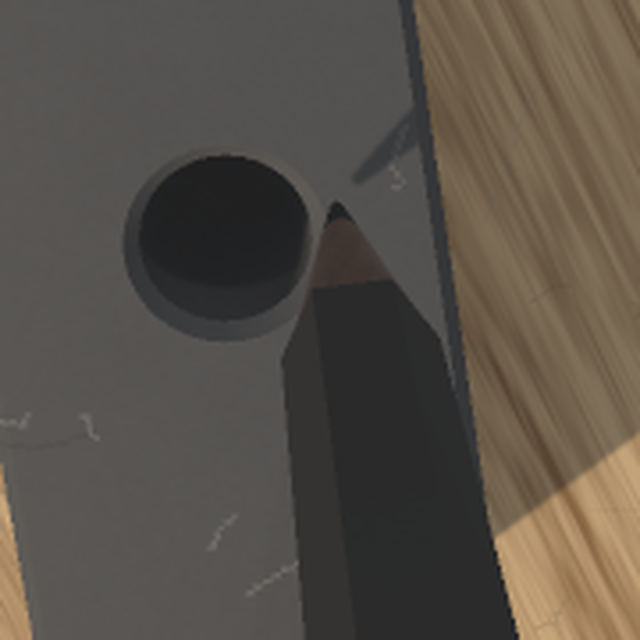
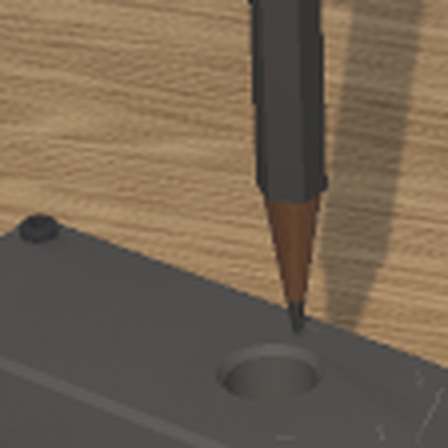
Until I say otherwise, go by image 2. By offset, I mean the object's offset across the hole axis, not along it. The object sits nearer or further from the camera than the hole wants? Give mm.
Further, 8.2 mm.

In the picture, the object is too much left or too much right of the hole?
Too much right

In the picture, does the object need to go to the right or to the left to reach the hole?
It needs to go to the left.

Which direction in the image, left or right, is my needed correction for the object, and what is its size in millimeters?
Left, 4.1 mm
